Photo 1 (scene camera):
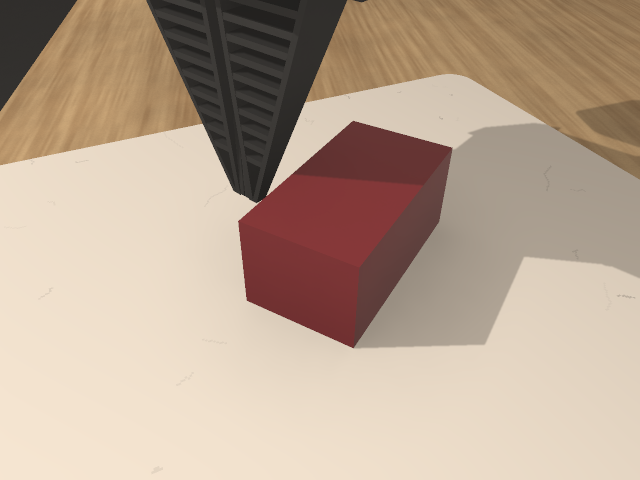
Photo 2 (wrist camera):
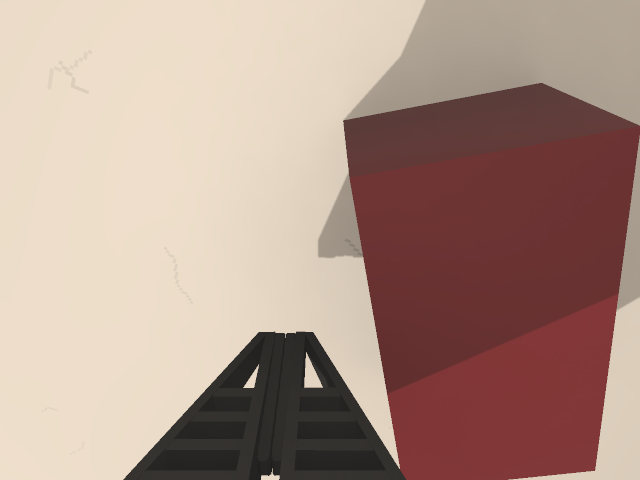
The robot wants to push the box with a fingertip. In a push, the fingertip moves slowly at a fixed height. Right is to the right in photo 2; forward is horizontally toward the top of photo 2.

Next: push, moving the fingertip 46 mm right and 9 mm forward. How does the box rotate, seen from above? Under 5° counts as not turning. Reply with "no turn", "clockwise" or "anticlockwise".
anticlockwise
